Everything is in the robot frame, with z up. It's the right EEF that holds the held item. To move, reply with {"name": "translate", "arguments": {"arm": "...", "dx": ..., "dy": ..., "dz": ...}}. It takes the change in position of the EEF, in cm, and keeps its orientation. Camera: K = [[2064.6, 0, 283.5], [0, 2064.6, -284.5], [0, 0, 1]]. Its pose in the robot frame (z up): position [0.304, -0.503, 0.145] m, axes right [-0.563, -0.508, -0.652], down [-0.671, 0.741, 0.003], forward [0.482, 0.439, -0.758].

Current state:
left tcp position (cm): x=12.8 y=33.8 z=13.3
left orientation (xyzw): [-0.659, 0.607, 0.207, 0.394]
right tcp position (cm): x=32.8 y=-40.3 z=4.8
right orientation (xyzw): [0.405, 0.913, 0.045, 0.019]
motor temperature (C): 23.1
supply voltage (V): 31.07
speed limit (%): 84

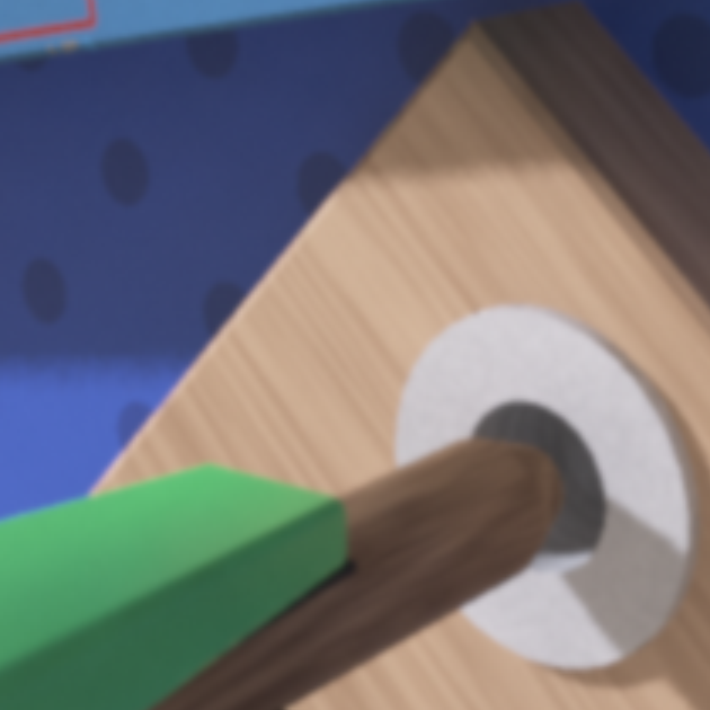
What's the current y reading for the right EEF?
-40.3 cm

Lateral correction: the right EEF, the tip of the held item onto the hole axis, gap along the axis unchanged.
{"name": "translate", "arguments": {"arm": "right", "dx": 0.0, "dy": 0.0, "dz": 0.0}}

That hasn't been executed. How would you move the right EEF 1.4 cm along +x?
{"name": "translate", "arguments": {"arm": "right", "dx": 1.4, "dy": 0.0, "dz": 0.0}}
